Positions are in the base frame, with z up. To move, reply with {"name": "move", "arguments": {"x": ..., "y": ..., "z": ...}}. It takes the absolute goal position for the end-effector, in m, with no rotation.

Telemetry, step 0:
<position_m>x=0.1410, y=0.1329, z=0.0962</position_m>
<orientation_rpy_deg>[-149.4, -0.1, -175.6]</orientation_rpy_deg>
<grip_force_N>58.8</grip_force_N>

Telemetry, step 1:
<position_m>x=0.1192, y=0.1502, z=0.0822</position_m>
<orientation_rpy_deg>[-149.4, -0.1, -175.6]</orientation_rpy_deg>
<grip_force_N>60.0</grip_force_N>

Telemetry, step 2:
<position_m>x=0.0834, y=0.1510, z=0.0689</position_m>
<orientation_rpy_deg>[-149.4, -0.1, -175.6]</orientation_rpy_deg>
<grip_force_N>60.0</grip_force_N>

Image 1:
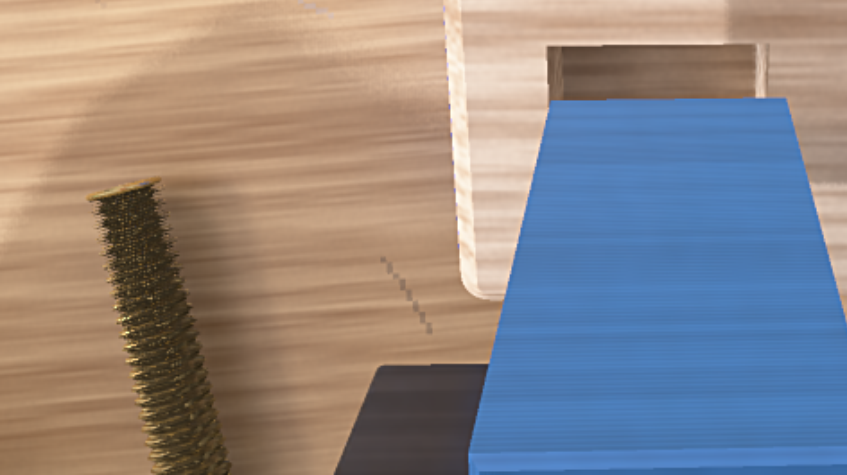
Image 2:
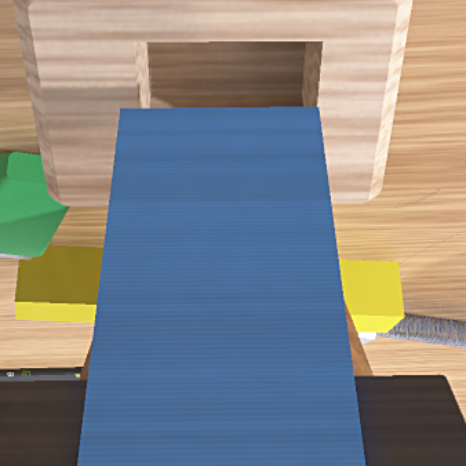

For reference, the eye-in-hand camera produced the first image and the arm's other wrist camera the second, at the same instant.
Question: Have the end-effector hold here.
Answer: {"name": "move", "arguments": {"x": 0.0834, "y": 0.1510, "z": 0.0689}}

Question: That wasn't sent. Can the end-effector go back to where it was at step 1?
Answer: {"name": "move", "arguments": {"x": 0.1192, "y": 0.1502, "z": 0.0822}}
